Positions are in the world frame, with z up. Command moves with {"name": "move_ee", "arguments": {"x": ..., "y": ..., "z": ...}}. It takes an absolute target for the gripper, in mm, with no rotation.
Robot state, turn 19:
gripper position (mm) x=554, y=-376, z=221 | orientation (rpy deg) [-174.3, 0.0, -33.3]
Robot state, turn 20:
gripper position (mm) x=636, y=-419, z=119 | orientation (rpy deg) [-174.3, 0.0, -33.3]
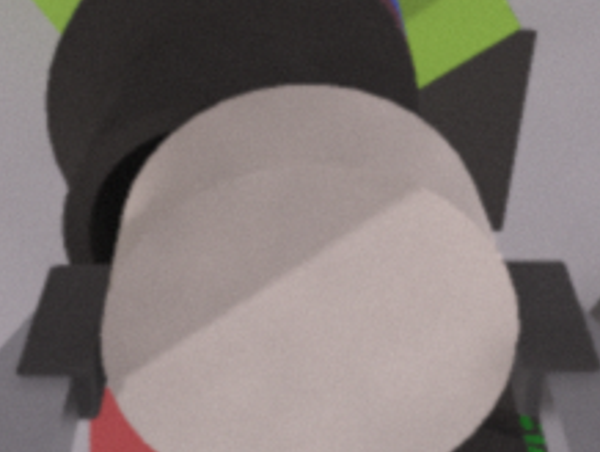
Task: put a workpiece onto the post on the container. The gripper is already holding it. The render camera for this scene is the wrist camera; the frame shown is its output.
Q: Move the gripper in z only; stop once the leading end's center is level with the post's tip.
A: {"name": "move_ee", "arguments": {"x": 636, "y": -419, "z": 118}}

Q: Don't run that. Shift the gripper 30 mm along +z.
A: {"name": "move_ee", "arguments": {"x": 636, "y": -419, "z": 149}}

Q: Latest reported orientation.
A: [-174.3, 0.0, -33.3]

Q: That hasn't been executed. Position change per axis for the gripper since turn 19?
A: x=82, y=-43, z=-102
